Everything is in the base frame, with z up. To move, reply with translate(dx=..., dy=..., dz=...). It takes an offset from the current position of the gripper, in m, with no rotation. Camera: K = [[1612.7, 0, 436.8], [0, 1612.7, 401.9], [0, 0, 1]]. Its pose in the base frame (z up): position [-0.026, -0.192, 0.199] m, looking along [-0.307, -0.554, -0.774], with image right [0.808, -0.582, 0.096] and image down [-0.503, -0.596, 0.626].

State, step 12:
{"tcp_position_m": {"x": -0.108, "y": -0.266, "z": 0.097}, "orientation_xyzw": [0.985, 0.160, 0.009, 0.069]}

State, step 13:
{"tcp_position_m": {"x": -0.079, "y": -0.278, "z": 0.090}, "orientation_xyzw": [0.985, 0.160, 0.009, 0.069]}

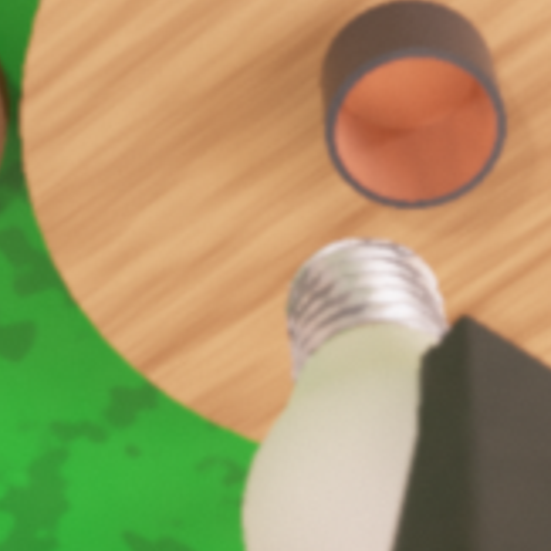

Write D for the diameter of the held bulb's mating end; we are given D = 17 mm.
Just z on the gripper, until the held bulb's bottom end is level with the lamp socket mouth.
translate(dx=0.000, dy=0.000, dz=-0.020)
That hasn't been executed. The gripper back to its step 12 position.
translate(dx=-0.029, dy=0.012, dz=0.007)
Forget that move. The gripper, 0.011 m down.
translate(dx=0.000, dy=0.000, dz=-0.011)
